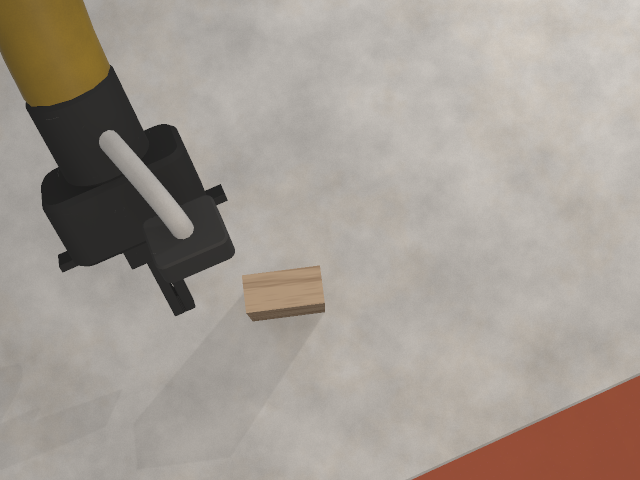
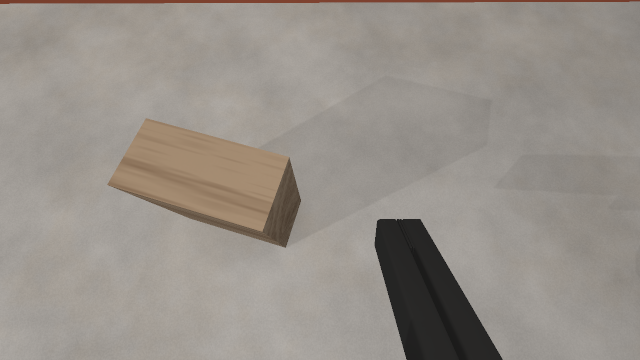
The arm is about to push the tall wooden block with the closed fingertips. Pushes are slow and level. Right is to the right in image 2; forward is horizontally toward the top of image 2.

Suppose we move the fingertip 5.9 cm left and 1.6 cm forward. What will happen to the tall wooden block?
It slides along with almost no turn.

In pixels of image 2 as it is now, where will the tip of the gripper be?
(251, 194)

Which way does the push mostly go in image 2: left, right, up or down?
left

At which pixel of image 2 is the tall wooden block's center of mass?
(228, 194)
